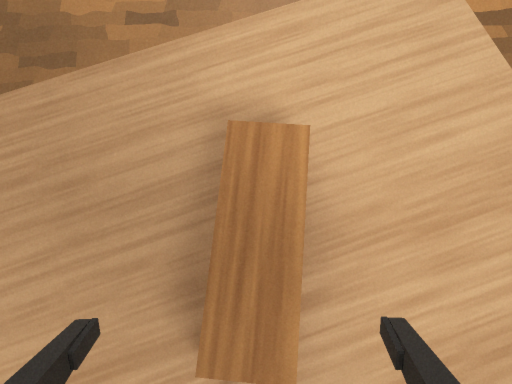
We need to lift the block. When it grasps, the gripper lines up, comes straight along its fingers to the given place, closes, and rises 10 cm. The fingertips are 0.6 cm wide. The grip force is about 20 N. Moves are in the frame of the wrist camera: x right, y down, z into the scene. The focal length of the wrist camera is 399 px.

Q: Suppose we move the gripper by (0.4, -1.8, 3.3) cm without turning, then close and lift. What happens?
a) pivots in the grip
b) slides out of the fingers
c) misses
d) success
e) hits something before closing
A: d

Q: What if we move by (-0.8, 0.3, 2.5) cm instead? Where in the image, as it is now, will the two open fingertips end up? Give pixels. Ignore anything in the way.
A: (105, 309) and (335, 308)

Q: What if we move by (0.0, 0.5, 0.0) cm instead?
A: (99, 343) and (379, 342)

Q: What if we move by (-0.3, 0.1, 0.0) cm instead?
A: (90, 329) and (370, 328)

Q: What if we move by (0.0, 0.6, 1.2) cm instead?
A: (115, 332) and (367, 331)

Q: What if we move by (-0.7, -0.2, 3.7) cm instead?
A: (118, 287) and (329, 285)
